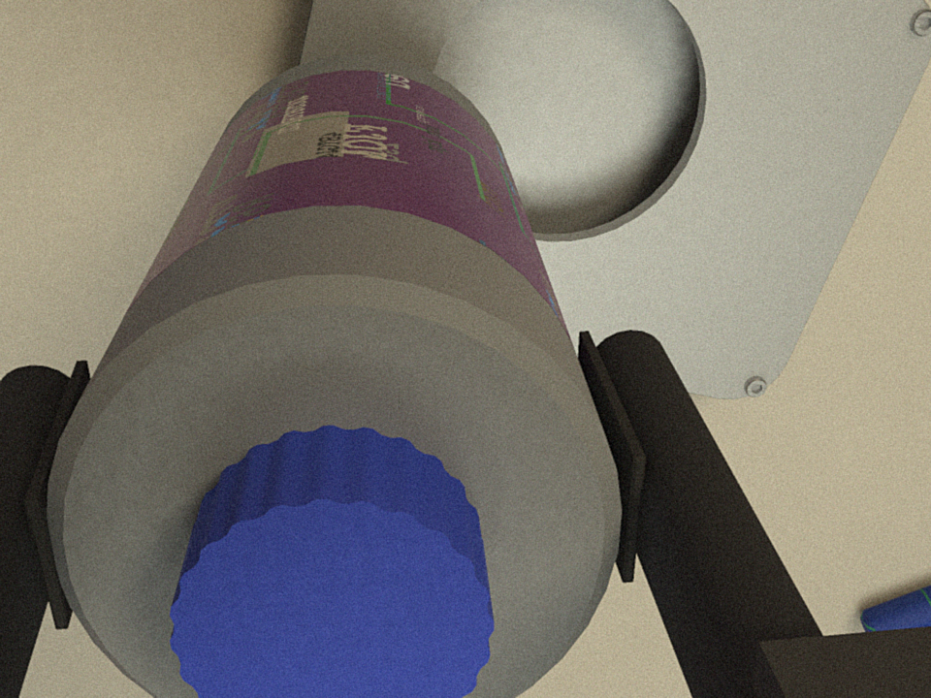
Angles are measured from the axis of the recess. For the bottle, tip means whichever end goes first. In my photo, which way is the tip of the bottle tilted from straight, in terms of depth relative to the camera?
Away from the camera

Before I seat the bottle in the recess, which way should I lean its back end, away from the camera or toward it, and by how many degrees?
Away from the camera, by 4 degrees.

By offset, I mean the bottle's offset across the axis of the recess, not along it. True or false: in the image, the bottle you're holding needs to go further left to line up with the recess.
False

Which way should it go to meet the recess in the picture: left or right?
Right
